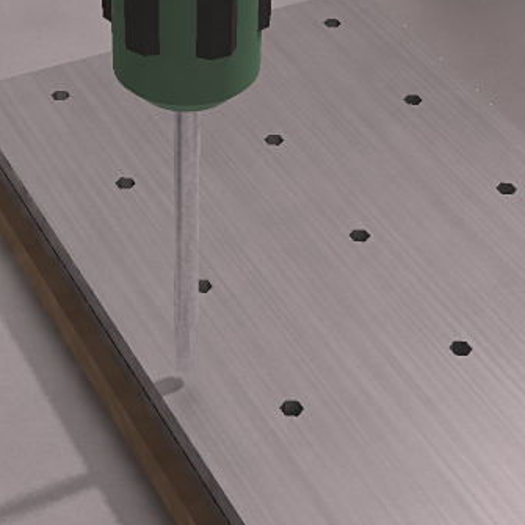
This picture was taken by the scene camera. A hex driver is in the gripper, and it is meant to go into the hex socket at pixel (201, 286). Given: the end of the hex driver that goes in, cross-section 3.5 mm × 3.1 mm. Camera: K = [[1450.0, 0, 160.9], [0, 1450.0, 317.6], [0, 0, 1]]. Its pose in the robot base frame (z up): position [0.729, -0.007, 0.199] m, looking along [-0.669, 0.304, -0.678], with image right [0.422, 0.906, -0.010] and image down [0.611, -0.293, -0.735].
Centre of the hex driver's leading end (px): (186, 367)
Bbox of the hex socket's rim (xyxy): [190, 279, 212, 292]
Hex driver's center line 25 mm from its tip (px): (186, 242)
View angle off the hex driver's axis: 45.4°
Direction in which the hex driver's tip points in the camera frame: [0.01, 0.73, 0.68]
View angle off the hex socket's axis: 48.6°
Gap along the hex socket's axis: 2.7 mm
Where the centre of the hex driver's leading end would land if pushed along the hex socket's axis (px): (186, 379)
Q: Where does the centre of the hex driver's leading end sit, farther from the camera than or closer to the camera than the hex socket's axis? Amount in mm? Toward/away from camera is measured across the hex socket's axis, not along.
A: 22.0 mm closer
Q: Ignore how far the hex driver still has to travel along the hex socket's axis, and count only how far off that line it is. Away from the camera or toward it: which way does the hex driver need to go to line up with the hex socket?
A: away
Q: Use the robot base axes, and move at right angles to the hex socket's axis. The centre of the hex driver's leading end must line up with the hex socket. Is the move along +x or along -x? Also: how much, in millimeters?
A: 18.7 mm -x
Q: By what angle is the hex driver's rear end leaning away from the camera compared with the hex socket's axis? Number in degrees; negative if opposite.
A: 0.0
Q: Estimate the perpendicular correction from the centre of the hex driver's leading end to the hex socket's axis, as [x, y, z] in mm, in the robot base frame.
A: [-18.7, 11.8, 0.0]
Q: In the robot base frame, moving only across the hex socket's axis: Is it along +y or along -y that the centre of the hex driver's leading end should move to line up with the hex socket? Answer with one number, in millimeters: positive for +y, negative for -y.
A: +11.8
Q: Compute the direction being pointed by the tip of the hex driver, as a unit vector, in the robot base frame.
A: [0.00, 0.00, -1.00]
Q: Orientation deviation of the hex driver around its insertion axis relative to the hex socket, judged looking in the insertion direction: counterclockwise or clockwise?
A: clockwise
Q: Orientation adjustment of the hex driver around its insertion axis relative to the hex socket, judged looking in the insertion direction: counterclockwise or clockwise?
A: counterclockwise
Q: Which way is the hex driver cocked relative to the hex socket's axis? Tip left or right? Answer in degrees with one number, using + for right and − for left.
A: 0.0
